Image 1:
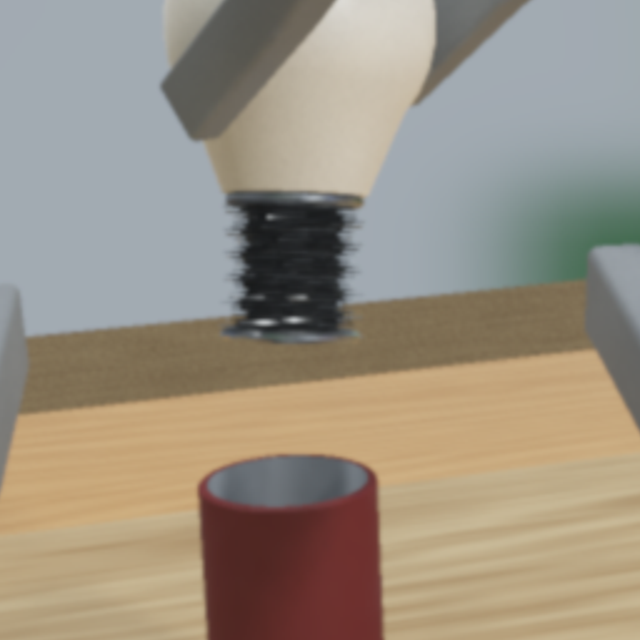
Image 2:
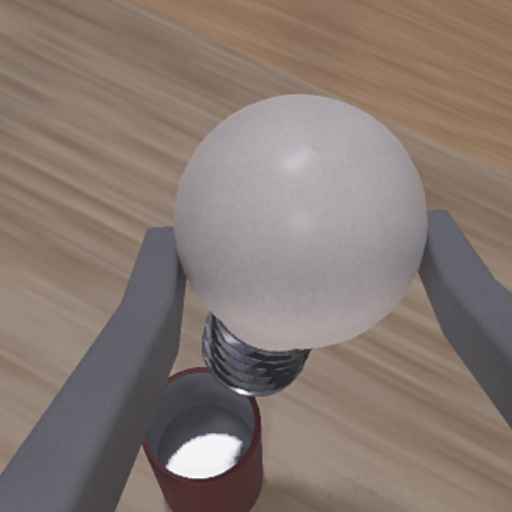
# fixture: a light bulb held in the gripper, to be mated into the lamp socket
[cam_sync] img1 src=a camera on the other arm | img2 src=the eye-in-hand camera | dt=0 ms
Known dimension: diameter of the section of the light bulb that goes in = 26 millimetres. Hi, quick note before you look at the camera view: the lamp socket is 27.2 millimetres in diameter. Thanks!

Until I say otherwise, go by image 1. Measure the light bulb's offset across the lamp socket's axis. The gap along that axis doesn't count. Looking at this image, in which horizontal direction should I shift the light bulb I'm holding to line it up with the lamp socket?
To the left.
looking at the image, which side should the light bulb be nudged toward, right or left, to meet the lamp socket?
left
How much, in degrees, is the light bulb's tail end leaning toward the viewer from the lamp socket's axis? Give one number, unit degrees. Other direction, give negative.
-10.5
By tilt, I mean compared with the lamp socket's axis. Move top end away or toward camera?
toward
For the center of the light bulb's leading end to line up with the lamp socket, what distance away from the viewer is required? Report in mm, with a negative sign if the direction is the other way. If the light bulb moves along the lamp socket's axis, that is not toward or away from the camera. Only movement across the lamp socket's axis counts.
-18.0
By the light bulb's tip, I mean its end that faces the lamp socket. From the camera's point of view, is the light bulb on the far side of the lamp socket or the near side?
The far side
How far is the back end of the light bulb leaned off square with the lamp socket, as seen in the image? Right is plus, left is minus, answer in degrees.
4.5°
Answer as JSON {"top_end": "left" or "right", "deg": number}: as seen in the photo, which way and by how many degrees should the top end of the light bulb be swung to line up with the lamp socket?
{"top_end": "left", "deg": 4.5}
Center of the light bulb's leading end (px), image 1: x=290, y=341
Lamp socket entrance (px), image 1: x=287, y=479
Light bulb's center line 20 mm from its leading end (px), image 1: x=293, y=228
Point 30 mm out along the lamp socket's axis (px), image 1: x=278, y=305
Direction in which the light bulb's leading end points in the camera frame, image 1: [-0.03, 1.00, 0.00]
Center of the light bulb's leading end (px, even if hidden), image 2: x=253, y=349
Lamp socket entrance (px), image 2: x=200, y=423
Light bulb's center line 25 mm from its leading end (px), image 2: x=271, y=299
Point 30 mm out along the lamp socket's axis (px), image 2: x=191, y=383
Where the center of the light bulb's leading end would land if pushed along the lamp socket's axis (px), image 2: x=254, y=377
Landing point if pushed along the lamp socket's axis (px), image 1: x=295, y=448
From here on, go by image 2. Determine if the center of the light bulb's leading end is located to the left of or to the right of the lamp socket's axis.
Right
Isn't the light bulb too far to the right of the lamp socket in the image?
Yes
